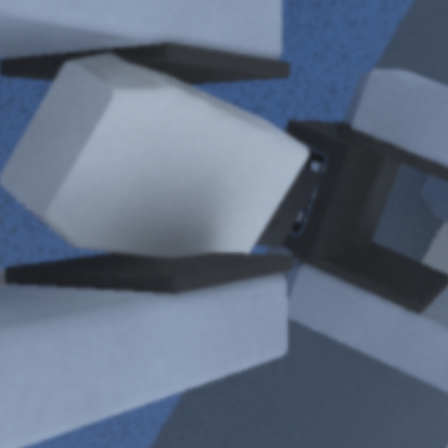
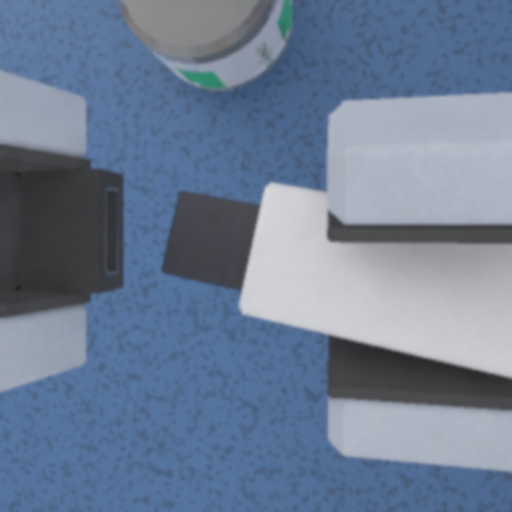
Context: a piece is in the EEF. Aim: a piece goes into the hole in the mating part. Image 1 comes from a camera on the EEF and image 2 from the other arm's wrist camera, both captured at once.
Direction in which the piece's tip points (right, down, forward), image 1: [0.38, 0.13, 0.91]
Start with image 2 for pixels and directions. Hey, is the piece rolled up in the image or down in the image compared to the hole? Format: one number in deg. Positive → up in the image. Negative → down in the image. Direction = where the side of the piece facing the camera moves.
8
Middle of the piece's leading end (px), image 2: (173, 232)
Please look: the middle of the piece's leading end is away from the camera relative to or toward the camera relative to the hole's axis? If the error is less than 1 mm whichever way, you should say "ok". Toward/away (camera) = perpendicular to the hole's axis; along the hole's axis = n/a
Toward
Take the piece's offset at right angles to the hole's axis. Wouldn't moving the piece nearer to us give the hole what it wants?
No
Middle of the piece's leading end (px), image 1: (289, 204)
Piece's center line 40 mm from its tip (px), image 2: (477, 295)
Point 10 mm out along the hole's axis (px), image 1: (264, 192)
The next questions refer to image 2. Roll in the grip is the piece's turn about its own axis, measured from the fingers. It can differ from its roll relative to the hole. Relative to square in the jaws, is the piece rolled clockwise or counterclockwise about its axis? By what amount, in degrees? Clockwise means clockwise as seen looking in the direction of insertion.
Clockwise, 32°
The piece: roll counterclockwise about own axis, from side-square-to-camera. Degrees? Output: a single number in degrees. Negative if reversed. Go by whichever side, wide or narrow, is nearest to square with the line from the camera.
-5
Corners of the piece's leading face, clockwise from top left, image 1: (299, 160), (324, 176), (279, 249), (255, 232)
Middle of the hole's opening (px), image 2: (112, 231)
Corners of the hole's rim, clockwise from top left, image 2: (106, 189), (117, 191), (117, 271), (106, 272)
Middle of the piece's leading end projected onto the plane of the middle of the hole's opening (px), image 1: (325, 200)
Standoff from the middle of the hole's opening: 11.0 mm
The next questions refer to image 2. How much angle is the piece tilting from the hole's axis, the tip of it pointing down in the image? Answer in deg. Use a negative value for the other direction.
-11
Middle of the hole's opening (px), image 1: (298, 189)
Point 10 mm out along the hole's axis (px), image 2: (174, 231)
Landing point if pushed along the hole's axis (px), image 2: (101, 232)
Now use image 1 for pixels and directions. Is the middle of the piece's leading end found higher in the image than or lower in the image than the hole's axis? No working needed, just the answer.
Lower
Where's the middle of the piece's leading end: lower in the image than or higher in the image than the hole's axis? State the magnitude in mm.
Lower, 2.1 mm
